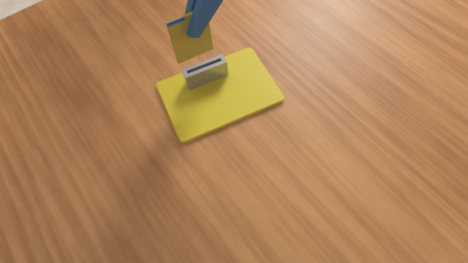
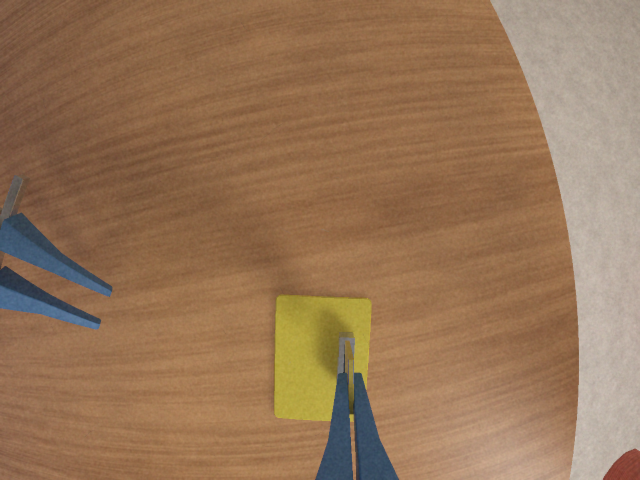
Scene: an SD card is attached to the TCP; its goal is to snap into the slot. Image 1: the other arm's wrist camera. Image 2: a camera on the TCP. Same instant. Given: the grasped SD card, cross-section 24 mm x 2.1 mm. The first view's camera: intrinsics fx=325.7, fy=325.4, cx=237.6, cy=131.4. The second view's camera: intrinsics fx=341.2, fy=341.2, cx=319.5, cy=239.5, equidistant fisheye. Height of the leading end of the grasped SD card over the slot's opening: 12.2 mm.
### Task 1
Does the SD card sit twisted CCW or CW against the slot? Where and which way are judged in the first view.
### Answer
It sits twisted 3° CCW.
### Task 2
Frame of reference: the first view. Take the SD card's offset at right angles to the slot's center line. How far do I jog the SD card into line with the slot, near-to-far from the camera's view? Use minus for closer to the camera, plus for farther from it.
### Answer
+1.2 mm
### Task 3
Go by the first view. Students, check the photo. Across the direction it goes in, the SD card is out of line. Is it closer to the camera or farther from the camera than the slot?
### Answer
Closer
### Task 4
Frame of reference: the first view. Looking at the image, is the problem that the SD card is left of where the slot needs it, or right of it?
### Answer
It's left of it.
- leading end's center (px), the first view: [195, 55]
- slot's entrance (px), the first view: [204, 65]
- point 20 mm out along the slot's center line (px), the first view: [200, 43]
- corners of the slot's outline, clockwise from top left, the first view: [186, 71], [220, 58], [221, 60], [187, 73]
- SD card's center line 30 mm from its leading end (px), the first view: [187, 17]
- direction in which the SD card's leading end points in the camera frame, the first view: [0.04, 0.48, 0.87]
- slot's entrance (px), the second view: [345, 365]
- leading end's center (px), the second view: [347, 363]
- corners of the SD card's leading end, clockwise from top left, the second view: [345, 340], [349, 340], [349, 386], [345, 386]
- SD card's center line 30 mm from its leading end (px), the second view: [350, 386]
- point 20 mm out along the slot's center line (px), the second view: [347, 378]
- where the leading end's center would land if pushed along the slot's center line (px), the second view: [346, 356]
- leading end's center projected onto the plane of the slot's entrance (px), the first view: [198, 68]
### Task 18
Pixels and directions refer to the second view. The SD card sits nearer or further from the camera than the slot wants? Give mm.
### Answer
Nearer, 4.4 mm.
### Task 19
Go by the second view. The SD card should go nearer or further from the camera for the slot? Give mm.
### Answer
Further, 4.4 mm.
